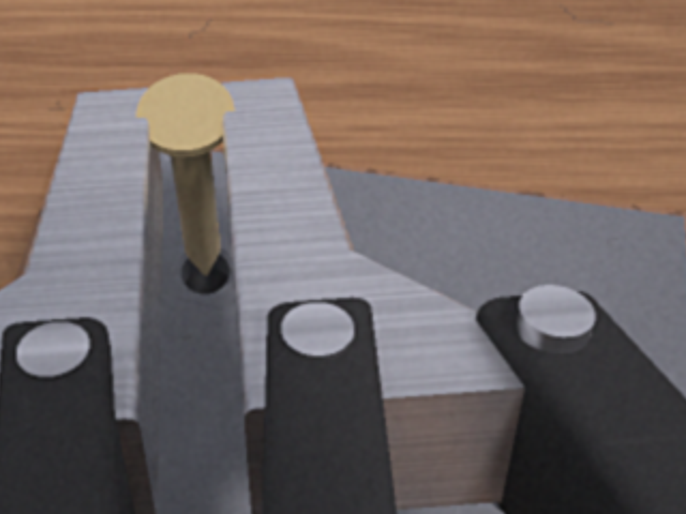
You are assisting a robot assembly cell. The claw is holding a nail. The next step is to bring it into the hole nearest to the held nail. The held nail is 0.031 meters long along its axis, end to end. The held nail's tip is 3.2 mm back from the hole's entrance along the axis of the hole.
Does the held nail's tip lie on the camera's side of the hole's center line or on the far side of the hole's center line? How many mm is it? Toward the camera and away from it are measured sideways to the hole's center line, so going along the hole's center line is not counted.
Camera's side, 2.1 mm

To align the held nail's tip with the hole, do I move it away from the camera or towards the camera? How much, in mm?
Away, 2.1 mm

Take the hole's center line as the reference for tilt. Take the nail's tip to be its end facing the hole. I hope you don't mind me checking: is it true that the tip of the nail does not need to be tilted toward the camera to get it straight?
Yes

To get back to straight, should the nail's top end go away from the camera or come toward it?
Toward

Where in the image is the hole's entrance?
(205, 269)

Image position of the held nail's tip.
(205, 273)

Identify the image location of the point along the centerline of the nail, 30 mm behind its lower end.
(186, 116)

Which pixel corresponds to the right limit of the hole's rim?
(229, 266)

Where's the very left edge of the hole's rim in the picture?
(180, 273)

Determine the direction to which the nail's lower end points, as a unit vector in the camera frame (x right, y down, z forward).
[0.04, 0.57, 0.82]

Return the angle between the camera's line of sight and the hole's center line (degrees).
28°

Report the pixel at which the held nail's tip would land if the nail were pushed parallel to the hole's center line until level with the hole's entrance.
(207, 285)

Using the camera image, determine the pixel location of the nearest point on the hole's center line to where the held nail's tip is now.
(203, 257)

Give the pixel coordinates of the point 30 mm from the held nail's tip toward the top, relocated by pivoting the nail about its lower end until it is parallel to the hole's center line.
(185, 123)

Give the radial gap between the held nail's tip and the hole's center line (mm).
2.1 mm
